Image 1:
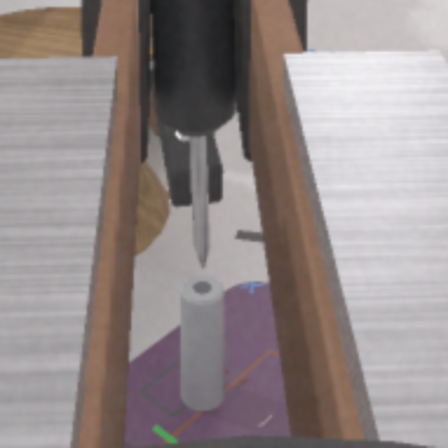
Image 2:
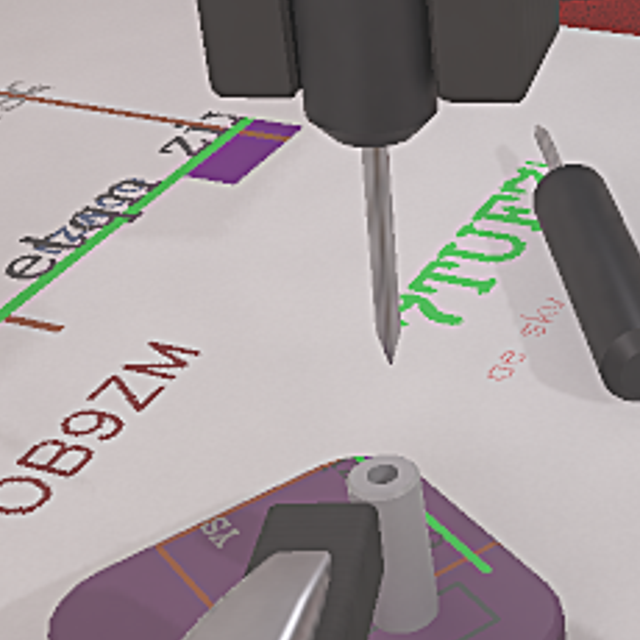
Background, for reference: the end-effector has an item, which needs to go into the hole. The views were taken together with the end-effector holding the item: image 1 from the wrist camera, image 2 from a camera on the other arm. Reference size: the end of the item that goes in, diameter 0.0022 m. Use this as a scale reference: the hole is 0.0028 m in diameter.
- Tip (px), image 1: (203, 268)
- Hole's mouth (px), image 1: (202, 287)
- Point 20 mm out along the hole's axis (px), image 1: (201, 155)
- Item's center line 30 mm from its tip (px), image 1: (194, 66)
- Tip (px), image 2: (390, 363)
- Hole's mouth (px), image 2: (382, 474)
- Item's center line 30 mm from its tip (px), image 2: (366, 37)
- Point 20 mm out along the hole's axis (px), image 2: (351, 282)
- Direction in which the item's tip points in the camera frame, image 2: [-0.01, 0.86, 0.51]
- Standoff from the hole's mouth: 7.4 mm
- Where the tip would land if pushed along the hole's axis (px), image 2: (400, 429)
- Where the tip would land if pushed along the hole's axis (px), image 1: (203, 319)

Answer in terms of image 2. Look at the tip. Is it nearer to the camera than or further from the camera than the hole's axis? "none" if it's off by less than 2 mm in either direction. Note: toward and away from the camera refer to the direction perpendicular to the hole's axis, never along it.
Further

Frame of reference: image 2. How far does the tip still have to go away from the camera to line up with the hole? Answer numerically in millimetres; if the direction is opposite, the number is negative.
-6.3

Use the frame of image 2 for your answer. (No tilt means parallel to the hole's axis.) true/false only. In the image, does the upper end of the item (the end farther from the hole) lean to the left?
false

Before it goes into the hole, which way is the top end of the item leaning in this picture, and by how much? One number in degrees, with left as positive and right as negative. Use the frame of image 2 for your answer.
-4°

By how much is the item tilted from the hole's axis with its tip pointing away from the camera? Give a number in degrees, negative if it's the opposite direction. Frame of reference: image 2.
-4

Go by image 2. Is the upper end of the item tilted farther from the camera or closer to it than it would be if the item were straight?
farther
